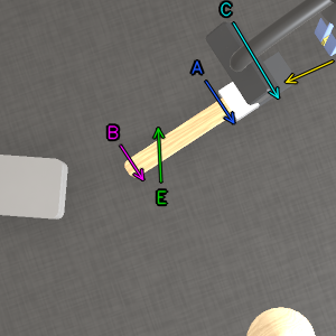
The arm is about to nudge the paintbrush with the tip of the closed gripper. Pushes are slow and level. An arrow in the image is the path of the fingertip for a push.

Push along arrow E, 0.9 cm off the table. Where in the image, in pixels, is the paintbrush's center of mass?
[219, 111]

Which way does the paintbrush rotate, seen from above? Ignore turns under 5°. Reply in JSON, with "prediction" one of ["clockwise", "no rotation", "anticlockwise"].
{"prediction": "clockwise"}
